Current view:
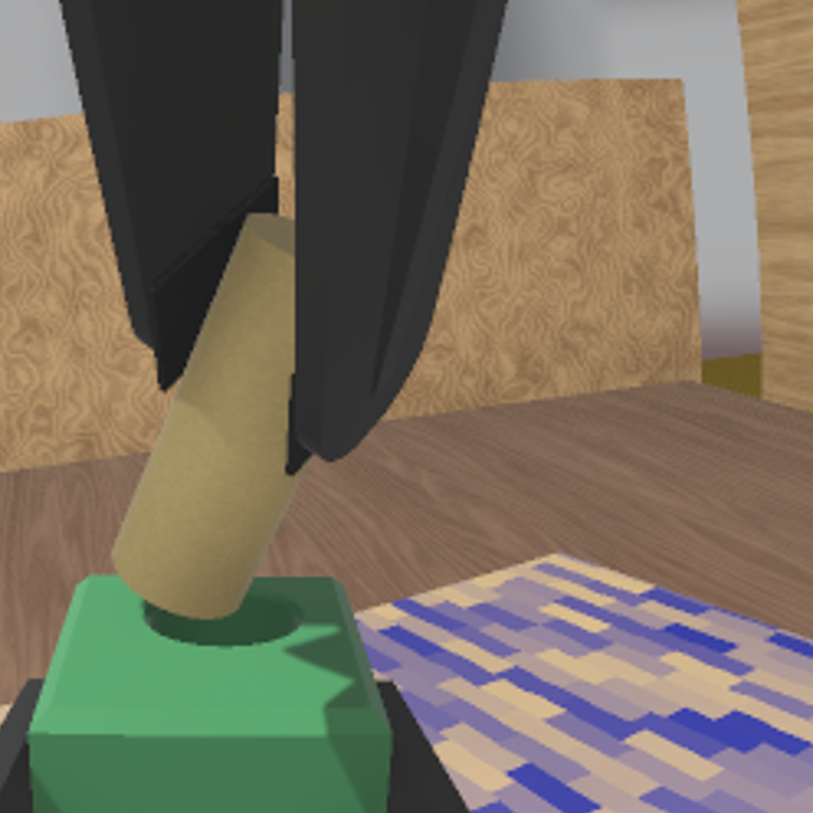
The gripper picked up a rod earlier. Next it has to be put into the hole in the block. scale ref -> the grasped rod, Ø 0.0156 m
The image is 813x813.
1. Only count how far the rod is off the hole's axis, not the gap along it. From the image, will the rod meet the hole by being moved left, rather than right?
No
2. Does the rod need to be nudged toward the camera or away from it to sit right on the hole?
Toward it
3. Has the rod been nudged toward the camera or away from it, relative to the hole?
Away from it
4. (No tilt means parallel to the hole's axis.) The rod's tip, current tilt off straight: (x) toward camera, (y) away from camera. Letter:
y
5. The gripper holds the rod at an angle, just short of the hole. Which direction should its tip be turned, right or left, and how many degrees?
Right, 20.7 degrees
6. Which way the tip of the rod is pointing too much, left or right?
It points too much to the left.
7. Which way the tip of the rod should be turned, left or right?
It should be turned to the right.
